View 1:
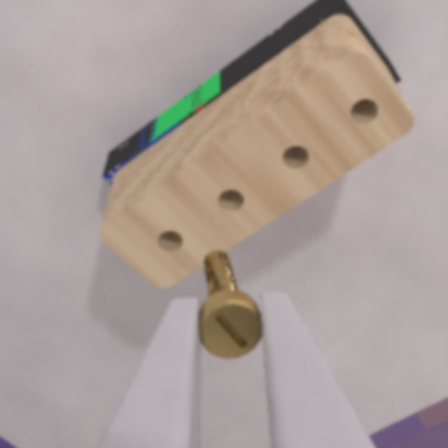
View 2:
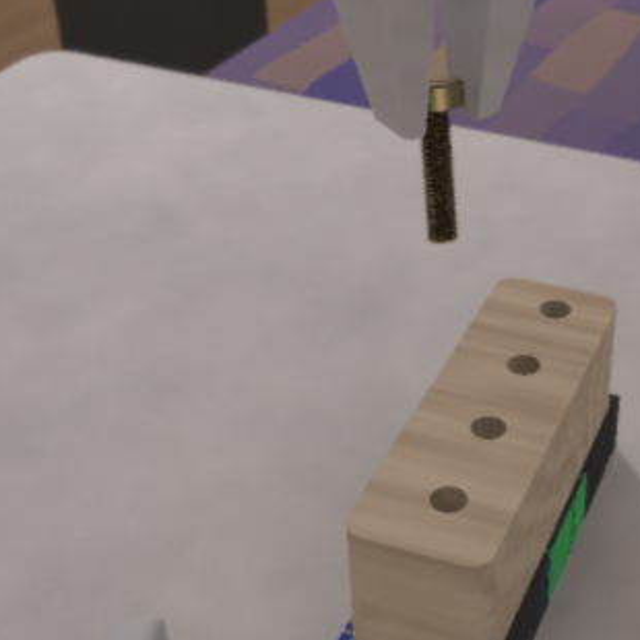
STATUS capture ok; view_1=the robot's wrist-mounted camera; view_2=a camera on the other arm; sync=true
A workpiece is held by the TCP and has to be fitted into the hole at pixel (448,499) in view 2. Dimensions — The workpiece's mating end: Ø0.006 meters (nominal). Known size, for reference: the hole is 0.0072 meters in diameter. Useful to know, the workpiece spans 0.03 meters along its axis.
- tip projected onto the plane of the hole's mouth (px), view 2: [444, 403]

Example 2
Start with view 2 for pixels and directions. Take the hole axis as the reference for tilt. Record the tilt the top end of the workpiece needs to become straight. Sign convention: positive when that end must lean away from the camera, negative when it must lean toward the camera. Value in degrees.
-16.6°

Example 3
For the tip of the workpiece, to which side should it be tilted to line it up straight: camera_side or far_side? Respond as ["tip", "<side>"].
["tip", "far_side"]
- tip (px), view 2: [442, 239]
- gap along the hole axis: 39.1 mm
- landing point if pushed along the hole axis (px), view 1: [216, 166]
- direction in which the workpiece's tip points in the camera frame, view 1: [-0.14, -0.21, 0.97]

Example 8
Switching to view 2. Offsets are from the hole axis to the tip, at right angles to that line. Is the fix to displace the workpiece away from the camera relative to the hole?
No

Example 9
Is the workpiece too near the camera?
No
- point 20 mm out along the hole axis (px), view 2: [448, 415]
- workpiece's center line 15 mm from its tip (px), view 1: [223, 293]
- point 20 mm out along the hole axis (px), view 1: [165, 289]
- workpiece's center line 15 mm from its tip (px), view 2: [437, 160]

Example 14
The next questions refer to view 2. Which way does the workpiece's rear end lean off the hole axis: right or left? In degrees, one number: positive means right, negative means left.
-3.6

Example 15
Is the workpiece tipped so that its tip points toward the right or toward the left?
Its tip points toward the right.
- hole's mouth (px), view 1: [170, 241]
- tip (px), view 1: [216, 262]
